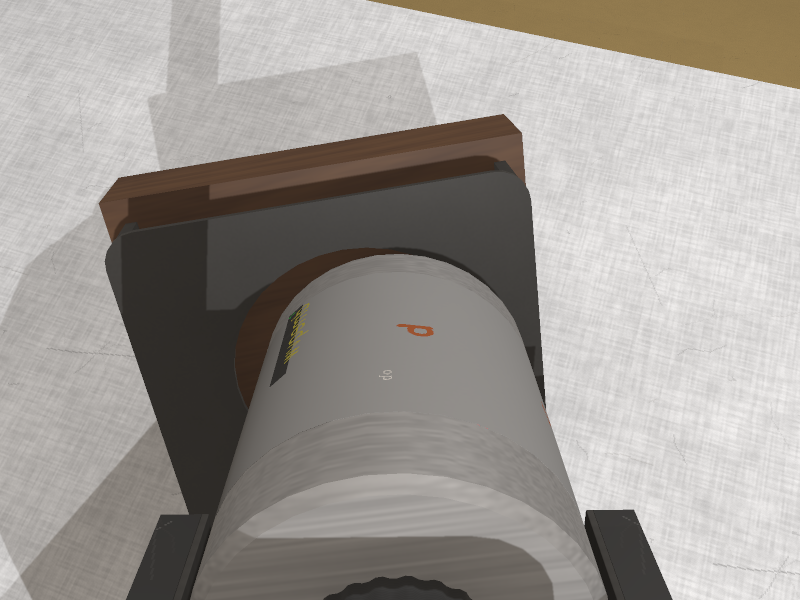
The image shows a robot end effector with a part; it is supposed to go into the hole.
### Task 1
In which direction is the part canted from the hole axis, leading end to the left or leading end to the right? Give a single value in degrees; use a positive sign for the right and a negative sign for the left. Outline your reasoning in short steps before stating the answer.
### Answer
Leading end at (396, 371)
50 mm back along its center line: (397, 495)
If it were straight, that would be at (418, 500)
The difference has a component of 20.1 px to the left
At about 5.03 px/mm, that's 20.1 / 5.03 = 4.0 mm
Its rear end leans asin(4.0 / 50) = 5° that way, so its leading end points to the right
Answer: 5
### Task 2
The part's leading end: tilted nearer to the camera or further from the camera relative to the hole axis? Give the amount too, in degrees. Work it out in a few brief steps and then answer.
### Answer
If it were straight, the part would be seen about 31° from end-on
It's seen about 29° from end-on
Its rear end leans 31 - 29 = 2° nearer to the camera, so its leading end points further from the camera
Answer: 2° further
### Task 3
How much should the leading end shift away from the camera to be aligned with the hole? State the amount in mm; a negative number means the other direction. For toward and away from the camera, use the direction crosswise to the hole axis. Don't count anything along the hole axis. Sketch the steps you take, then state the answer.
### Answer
Leading end at (396, 371), hole at (364, 366)
Gap along the axis ≈ 4.3 mm
Pushed straight in, it lands at (395, 362)
Its miss has a component of 0.0 px nearer to the camera
Scale that way ≈ 3.3 px/mm
Offset = 0.0 / 3.3 = 0.0 mm
Answer: 0.0
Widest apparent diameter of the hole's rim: 257 px
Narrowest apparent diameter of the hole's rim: 220 px
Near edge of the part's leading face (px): (382, 259)
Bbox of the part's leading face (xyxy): [276, 259, 516, 470]
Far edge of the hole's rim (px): (379, 468)
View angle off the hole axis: 31°
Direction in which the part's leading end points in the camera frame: [-0.01, -0.41, 0.91]
